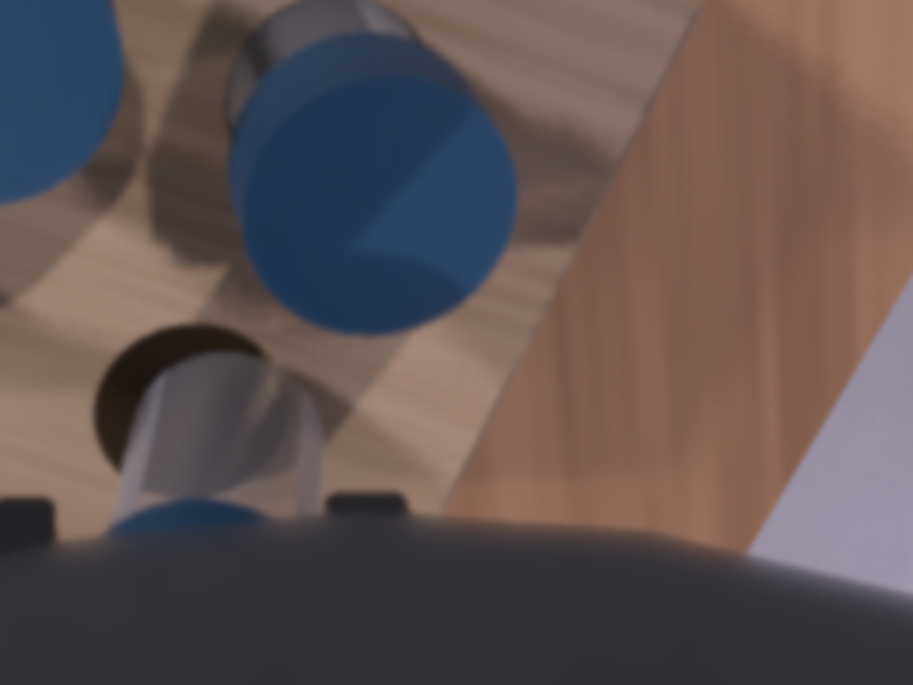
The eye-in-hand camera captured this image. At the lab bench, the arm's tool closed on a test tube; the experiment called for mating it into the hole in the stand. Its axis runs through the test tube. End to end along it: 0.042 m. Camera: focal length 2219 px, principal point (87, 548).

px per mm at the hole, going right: 12.2
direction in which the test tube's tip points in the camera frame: [0.11, -0.43, 0.89]
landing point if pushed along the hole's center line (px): (225, 424)

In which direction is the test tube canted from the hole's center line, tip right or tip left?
right

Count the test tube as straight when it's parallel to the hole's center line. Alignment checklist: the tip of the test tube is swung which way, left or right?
right
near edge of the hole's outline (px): (171, 325)
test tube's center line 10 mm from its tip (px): (220, 487)
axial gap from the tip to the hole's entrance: 0.2 cm
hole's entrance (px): (190, 413)

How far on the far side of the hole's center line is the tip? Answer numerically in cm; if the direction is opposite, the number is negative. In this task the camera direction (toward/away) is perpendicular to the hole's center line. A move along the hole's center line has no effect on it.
+0.2

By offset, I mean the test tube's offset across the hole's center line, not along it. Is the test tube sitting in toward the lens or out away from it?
out
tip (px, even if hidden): (228, 437)

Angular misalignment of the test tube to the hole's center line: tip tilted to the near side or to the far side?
far side

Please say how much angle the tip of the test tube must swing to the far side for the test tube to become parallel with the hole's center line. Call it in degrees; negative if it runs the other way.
-6
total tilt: 10°
